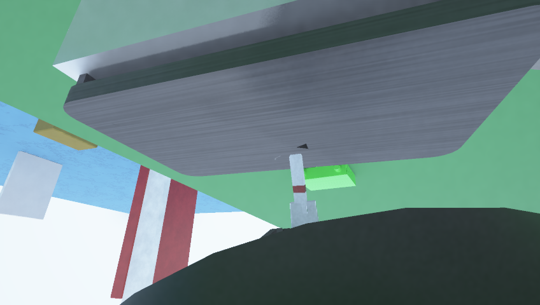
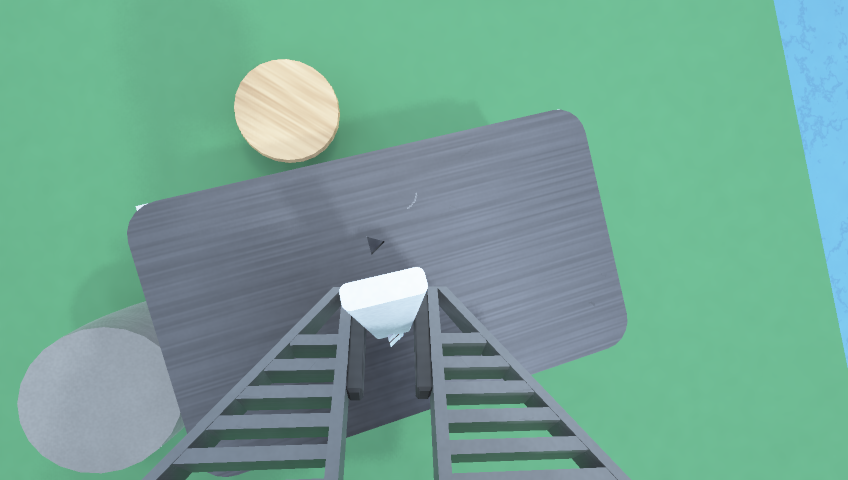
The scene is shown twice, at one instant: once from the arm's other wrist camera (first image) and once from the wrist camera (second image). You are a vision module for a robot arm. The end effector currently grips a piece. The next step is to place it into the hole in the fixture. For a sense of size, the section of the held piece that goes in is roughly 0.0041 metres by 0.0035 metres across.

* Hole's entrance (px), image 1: [303, 146]
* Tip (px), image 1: [296, 154]
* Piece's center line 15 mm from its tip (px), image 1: [303, 206]
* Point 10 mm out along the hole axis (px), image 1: [304, 171]
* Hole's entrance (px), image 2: [374, 244]
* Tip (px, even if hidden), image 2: [394, 337]
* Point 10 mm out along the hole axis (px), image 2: [376, 245]
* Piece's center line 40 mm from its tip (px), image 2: [387, 304]
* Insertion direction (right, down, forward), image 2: [-0.17, -0.02, 0.98]
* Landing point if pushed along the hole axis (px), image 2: [389, 325]
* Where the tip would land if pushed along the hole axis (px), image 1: [296, 117]
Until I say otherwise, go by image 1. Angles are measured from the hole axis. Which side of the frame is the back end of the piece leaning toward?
Right
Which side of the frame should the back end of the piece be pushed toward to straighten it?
Left
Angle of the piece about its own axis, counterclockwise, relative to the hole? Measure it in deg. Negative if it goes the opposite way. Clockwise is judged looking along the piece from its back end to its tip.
-2.7
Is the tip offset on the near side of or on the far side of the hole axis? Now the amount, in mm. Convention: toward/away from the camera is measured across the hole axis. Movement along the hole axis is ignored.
Near side, 22.0 mm
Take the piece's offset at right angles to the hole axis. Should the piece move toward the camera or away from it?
away
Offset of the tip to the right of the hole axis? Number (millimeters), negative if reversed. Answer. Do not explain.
-2.2
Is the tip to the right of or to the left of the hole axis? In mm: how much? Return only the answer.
Left, 2.2 mm
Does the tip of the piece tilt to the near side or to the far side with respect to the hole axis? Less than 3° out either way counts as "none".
Near side
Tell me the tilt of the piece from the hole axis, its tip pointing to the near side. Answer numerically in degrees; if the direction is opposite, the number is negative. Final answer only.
+22.1
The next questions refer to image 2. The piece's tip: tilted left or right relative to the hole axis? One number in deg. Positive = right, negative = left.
+6.7
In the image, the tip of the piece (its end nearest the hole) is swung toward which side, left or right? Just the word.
right
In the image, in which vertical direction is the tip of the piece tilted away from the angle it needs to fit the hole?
Down
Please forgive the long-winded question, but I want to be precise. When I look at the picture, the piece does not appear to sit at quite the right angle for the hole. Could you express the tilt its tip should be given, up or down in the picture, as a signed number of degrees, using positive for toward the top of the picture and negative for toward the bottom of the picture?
+21.5°
